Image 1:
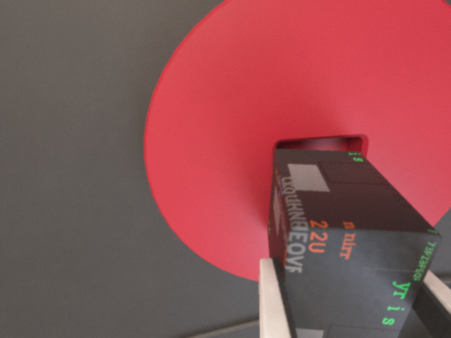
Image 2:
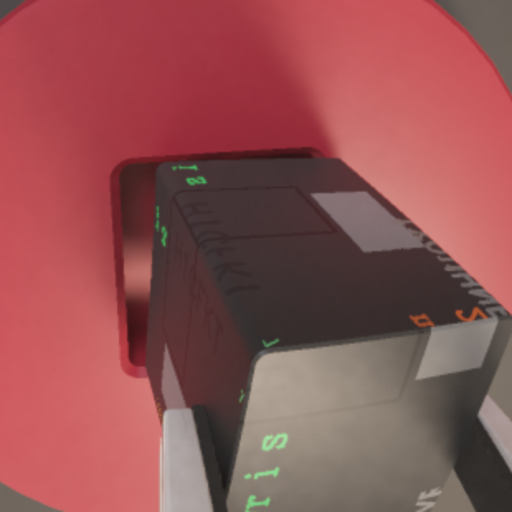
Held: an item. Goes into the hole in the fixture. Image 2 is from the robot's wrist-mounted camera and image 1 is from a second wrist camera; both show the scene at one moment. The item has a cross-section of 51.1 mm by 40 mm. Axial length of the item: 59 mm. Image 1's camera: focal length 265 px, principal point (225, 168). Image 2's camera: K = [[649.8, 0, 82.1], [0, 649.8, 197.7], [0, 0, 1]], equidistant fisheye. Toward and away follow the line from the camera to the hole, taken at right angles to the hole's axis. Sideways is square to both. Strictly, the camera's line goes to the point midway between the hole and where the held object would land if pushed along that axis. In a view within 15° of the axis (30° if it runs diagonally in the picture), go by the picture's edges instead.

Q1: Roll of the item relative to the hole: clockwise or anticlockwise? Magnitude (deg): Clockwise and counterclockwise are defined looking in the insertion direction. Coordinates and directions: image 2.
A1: Clockwise, 4°

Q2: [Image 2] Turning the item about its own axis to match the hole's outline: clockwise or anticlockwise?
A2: Anticlockwise
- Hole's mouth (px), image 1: (316, 189)
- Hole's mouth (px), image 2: (219, 273)
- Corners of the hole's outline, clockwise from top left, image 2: (118, 168), (320, 155), (298, 357), (129, 372)
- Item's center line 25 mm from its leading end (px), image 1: (321, 227)
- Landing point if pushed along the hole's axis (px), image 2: (239, 263)

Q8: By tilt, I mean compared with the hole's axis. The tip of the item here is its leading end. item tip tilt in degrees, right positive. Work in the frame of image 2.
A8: -5
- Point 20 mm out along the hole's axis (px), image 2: (238, 327)
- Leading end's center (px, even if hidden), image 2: (241, 270)
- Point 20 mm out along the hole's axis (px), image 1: (330, 211)
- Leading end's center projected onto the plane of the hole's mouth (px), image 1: (308, 193)

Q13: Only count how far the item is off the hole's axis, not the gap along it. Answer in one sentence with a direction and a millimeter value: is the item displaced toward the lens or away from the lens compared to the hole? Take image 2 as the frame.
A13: It is displaced 0.7 mm toward the lens.

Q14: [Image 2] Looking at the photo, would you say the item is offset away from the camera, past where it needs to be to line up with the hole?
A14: No
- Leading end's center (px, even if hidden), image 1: (310, 196)

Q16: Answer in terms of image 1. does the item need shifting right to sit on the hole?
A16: yes

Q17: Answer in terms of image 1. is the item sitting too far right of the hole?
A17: no
